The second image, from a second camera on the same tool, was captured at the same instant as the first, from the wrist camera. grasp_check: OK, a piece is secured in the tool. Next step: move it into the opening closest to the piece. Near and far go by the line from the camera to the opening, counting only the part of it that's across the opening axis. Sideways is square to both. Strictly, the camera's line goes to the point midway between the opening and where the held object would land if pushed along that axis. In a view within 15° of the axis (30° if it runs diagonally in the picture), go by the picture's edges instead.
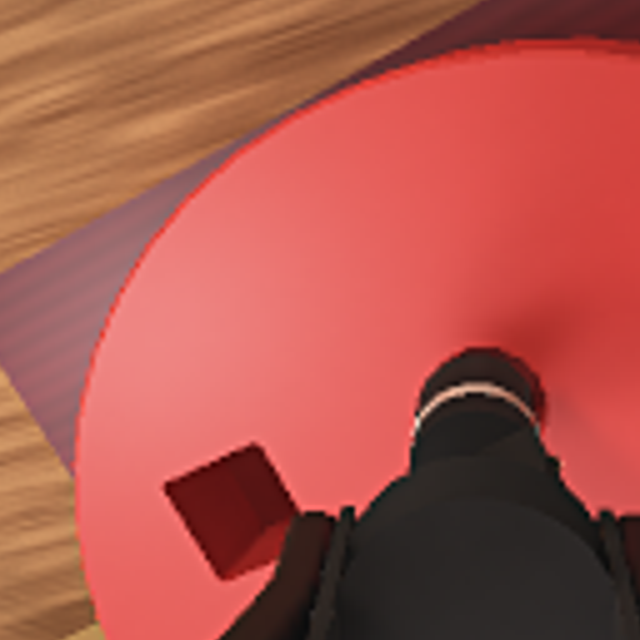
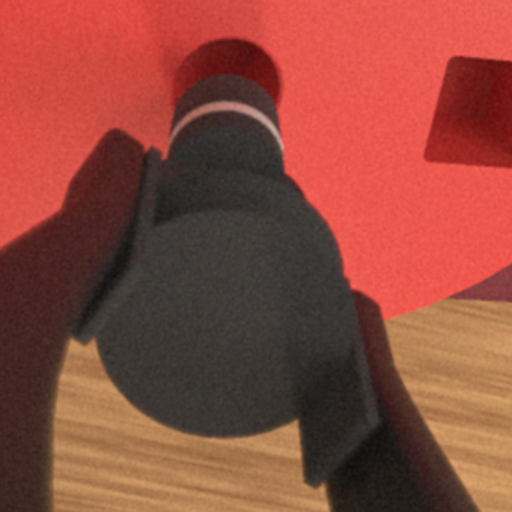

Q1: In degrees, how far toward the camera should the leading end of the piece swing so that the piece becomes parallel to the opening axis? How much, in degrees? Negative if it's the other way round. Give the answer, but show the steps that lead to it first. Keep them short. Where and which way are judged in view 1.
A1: Leading end at [476, 409]
50 mm back along its center line: [475, 539]
If it were straight, that would be at [404, 541]
The difference has a component of 31.8 px toward the camera
At about 7.06 px/mm, that's 31.8 / 7.06 = 4.5 mm
Its rear end leans asin(4.5 / 50) = 5° that way, so its leading end points away from the camera
Answer: 5
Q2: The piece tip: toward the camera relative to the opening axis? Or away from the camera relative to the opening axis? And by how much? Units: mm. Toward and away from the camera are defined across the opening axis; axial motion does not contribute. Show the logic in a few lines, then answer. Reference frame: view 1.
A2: View 1: leading end at [476, 409], opening at [486, 406]
View 2: leading end at [225, 124], opening at [226, 91]
Let g be the gap along the axis, d the offset away from view 1's camera, and s the offset to the right in view 1
s ≈ -1.2 mm
In view 1 it looks 1.2 mm out along the axis: 0.37 g + 0.93 d + 0.01 s = 1.2
In view 2 it looks 5.4 mm out along the axis: 0.42 g - 0.12 d - 0.9 s = 5.4
Solving: g = 9.6 mm, d = -2.5 mm
Answer: 2.5 mm toward
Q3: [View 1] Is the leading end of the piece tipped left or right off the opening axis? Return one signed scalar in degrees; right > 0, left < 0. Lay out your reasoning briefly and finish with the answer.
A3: Leading end at [476, 409]
50 mm back along its center line: [475, 539]
If it were straight, that would be at [404, 541]
The difference has a component of 62.0 px right
At about 8.04 px/mm, that's 62.0 / 8.04 = 7.7 mm
Its rear end leans asin(7.7 / 50) = 9° that way, so its leading end points left
Answer: -9
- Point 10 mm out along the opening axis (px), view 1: [475, 427]
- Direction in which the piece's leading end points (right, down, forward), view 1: [0.02, -0.40, 0.92]
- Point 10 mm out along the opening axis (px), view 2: [235, 113]
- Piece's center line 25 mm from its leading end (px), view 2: [225, 177]
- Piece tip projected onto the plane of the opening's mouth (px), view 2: [217, 102]
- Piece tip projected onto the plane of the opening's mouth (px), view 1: [486, 390]
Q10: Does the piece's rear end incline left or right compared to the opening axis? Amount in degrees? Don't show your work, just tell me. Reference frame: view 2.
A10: 6° left
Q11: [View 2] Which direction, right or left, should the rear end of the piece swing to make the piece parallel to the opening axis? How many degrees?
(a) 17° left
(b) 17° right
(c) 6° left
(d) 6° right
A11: d
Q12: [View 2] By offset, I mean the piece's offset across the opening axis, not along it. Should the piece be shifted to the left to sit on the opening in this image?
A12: No
